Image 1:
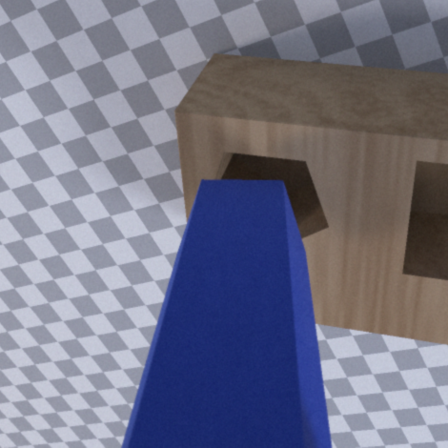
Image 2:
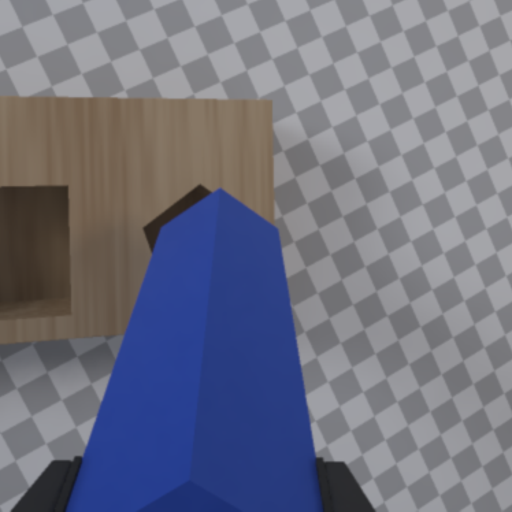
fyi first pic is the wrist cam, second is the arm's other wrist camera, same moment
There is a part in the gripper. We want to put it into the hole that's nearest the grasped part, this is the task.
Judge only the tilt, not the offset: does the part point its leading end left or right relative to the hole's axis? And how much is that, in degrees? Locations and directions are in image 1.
left, 7 degrees
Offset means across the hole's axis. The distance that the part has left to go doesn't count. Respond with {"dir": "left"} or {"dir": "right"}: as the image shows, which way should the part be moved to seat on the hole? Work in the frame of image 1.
{"dir": "right"}
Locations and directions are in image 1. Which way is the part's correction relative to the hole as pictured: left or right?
Right
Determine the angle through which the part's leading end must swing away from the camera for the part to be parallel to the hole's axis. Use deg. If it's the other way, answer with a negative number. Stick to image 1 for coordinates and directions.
-20
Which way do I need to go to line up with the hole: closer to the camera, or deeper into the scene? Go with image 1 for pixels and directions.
Closer to the camera.
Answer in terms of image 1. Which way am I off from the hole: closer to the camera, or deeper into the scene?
Deeper into the scene.
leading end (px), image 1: (242, 231)
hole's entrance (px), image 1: (265, 202)
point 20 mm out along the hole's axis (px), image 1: (249, 242)
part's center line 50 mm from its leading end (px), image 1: (235, 316)
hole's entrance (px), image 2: (201, 244)
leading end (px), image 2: (219, 245)
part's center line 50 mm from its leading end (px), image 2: (213, 320)
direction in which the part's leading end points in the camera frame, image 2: [-0.02, -0.30, 0.95]
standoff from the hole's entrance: 14.8 mm
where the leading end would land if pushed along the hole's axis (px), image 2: (211, 241)
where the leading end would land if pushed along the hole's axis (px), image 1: (253, 202)
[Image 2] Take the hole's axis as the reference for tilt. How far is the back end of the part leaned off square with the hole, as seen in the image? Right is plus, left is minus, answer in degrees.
-13°
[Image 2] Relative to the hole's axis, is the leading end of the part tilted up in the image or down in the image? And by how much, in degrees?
up, 17 degrees
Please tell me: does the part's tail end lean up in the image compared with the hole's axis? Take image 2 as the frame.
no
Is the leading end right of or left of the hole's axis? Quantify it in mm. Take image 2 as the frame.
right, 3.8 mm
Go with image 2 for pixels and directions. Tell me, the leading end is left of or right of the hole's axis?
right
